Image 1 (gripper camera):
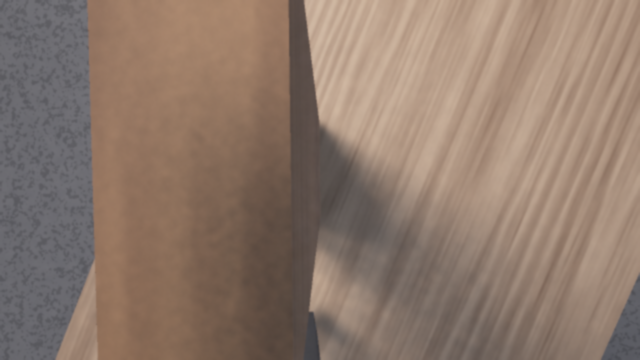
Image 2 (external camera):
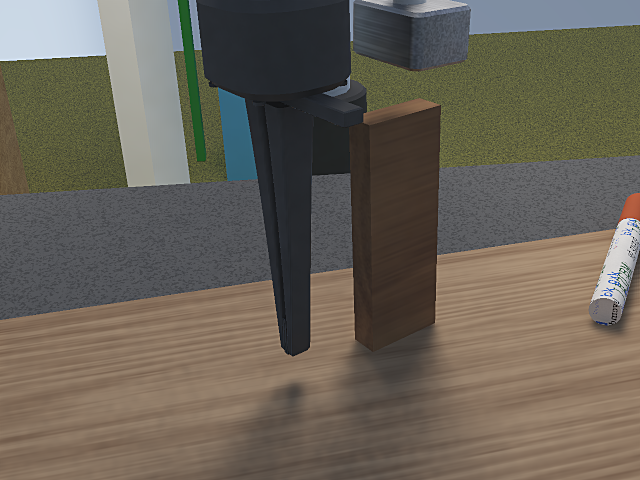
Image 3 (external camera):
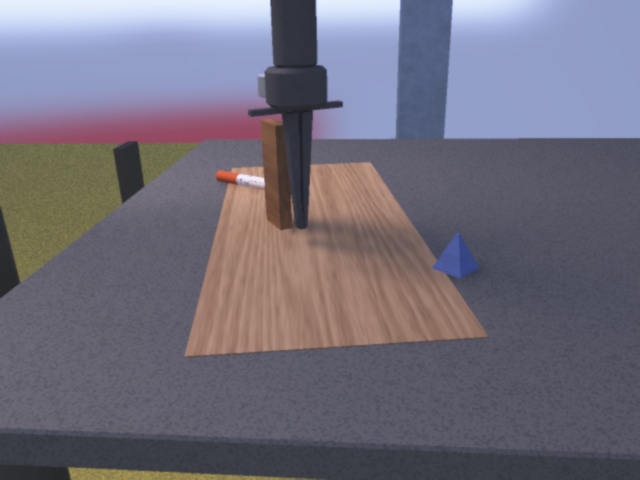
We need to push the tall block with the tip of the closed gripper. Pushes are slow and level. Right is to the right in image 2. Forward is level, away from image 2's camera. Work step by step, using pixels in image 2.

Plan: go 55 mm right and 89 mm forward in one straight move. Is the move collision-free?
Path of the gripper's tip: (295, 349) to (397, 255)
Height above the table: 15 mm to 15 mm
After 36 mm, a finger hits the tall block at (349, 117).
Answer: No.
